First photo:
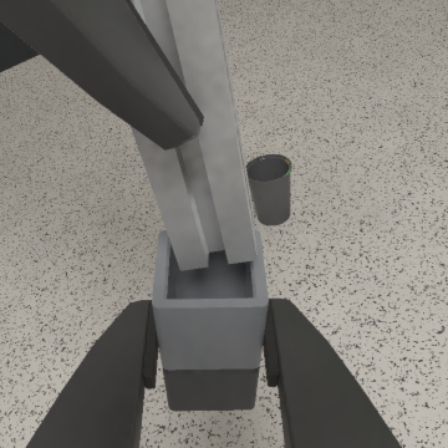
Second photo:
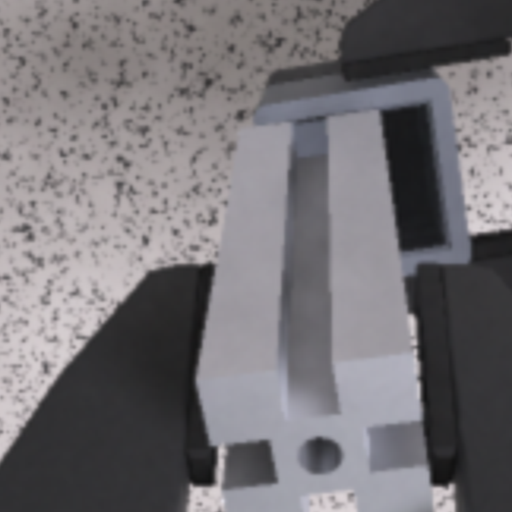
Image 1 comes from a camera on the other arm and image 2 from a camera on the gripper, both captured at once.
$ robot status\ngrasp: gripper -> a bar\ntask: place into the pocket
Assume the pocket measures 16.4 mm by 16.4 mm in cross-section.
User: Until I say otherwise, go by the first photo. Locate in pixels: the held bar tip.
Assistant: (218,240)

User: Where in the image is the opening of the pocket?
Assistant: (209,265)

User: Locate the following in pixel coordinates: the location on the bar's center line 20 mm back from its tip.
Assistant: (196,152)

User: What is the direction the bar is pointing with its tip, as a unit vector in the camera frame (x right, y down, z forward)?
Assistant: [0.20, 0.66, 0.72]

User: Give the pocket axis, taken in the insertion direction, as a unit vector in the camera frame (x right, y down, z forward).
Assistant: [0.01, 0.66, 0.75]

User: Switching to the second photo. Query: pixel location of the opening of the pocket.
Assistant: (364,188)

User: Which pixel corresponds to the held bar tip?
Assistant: (319,183)

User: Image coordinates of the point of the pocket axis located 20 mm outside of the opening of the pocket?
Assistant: (371,228)

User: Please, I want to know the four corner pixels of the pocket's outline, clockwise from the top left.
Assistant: (279,127), (426,103), (446,246), (304,269)

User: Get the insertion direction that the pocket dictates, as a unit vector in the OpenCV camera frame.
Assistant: [-0.01, -0.27, 0.96]

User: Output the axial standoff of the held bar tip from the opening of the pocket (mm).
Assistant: 3

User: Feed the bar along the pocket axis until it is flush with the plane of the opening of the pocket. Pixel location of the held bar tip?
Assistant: (319,178)

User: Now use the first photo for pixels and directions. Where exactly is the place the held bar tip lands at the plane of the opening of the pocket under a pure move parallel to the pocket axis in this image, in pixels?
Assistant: (218,249)

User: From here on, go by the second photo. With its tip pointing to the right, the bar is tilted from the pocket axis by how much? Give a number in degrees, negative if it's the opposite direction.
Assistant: 0

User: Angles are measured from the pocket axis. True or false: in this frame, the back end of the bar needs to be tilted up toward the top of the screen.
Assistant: True

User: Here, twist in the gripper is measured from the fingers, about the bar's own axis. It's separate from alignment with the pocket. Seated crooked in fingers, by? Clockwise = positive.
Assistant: -8°

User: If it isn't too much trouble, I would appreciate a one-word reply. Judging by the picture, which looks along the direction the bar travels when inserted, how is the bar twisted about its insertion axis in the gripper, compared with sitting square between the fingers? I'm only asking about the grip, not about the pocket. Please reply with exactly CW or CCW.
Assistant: CCW

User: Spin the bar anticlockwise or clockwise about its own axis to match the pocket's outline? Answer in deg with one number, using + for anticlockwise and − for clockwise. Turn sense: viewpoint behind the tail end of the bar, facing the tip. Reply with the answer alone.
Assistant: 1

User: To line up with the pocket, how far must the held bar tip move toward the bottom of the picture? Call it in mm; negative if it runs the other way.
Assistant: 1

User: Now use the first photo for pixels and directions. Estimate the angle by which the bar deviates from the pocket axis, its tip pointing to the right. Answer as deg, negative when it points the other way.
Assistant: 11

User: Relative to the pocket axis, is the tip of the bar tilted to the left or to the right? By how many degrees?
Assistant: 11° right
